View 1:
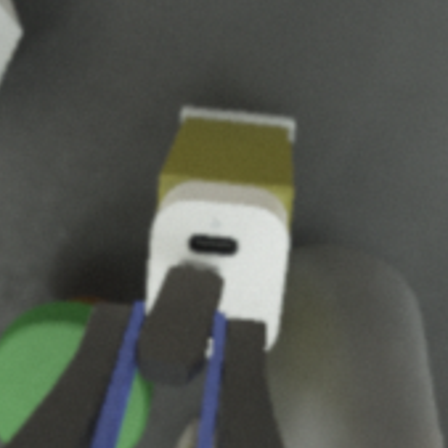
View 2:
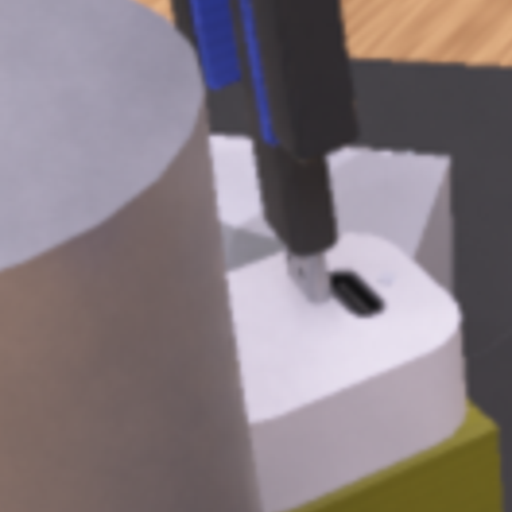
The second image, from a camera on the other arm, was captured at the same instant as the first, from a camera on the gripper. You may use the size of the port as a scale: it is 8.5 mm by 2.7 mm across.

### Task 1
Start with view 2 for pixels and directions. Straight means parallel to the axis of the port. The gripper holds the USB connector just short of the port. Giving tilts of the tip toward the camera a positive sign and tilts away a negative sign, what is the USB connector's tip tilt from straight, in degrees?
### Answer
+3°
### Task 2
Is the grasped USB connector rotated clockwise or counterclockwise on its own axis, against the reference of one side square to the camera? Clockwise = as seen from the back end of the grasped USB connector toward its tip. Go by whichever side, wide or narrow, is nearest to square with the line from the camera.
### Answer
Counterclockwise
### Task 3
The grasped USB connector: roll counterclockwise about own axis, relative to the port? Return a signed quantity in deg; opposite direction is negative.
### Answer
-6
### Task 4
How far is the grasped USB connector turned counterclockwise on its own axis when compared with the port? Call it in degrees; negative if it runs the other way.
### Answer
-6
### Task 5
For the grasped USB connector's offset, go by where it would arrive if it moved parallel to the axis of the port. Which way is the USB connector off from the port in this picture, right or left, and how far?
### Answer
Left, 4.6 mm
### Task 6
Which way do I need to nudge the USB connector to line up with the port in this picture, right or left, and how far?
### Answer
Right, 4.6 mm
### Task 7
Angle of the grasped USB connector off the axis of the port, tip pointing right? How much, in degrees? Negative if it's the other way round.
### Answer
1
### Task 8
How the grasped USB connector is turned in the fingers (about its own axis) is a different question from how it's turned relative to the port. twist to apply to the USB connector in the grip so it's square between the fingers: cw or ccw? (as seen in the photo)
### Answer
ccw
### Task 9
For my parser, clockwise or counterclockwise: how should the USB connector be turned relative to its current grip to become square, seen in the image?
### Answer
counterclockwise
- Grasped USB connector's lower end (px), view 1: [200, 267]
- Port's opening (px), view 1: [213, 245]
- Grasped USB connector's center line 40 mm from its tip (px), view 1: [166, 364]
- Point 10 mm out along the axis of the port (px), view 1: [209, 264]
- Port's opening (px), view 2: [353, 293]
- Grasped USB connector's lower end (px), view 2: [309, 286]
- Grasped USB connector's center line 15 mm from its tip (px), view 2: [291, 166]
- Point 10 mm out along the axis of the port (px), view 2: [345, 216]
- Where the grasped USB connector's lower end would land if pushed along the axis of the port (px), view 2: [311, 297]
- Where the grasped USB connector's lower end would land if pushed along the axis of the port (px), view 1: [200, 264]
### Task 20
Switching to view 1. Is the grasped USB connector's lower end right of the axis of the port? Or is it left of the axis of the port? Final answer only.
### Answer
Left
